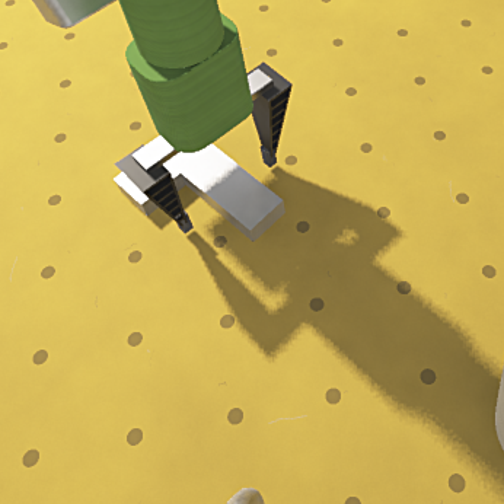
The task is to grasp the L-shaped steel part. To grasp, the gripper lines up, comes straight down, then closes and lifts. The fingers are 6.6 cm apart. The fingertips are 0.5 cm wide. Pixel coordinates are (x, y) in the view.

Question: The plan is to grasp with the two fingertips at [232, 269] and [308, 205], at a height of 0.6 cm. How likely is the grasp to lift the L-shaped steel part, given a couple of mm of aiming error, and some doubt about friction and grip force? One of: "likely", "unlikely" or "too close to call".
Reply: unlikely
